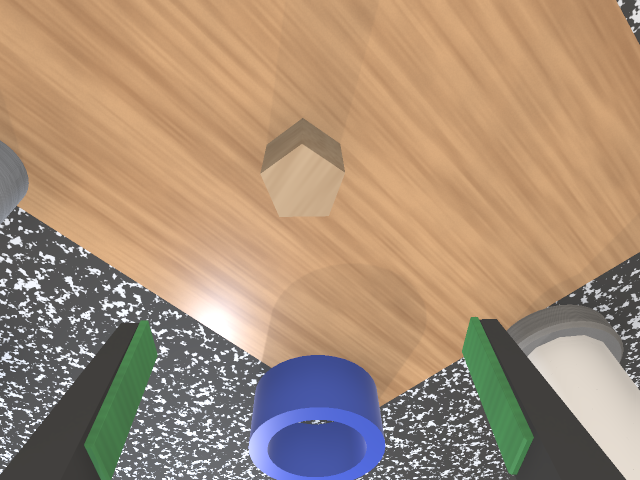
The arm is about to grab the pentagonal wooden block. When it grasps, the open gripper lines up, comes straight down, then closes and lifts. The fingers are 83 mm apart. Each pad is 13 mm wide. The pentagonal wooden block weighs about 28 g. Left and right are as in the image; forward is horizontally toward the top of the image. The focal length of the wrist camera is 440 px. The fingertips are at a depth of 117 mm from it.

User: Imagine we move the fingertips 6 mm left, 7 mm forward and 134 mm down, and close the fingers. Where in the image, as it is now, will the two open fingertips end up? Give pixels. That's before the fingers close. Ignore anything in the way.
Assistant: [216, 135] and [378, 135]

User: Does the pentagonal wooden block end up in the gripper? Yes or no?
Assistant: No
